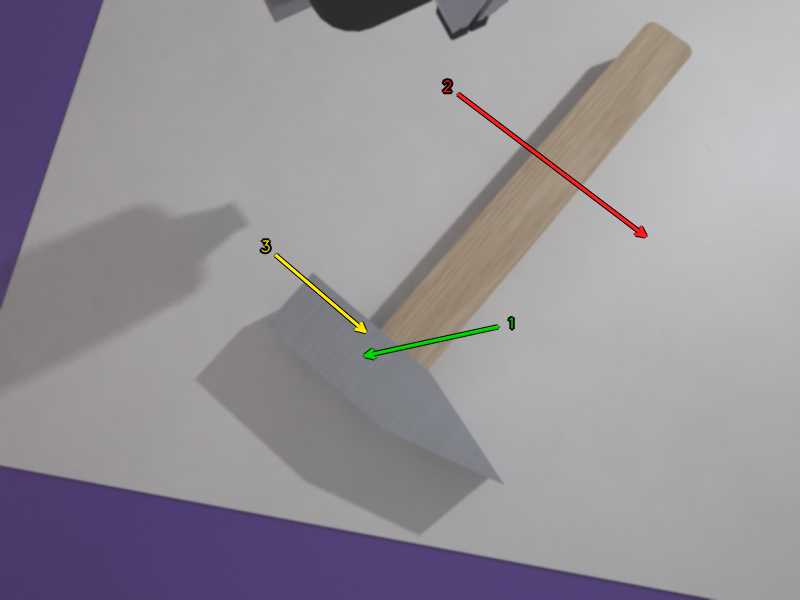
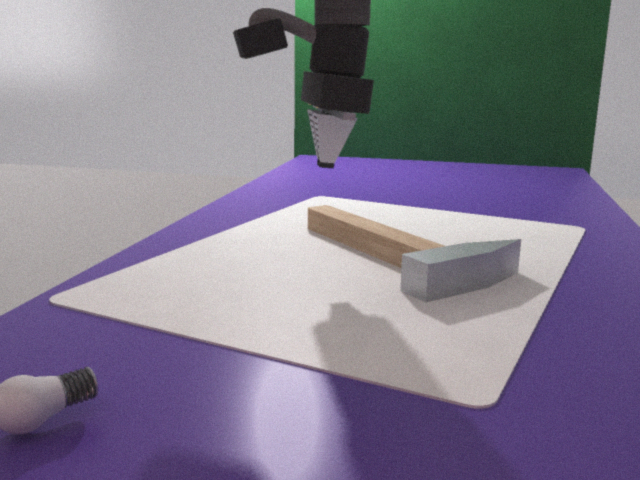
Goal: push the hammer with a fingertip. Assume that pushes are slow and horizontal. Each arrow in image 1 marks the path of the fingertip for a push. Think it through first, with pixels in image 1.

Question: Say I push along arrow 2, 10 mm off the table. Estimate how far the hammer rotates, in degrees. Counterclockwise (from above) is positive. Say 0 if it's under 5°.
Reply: Center of mass: [392, 352]
Path: [458, 94] to [644, 235]
Looking along the push, its line passes 121 mm left of the center of mass.
Pushing on the left turns it clockwise.
Answer: -31
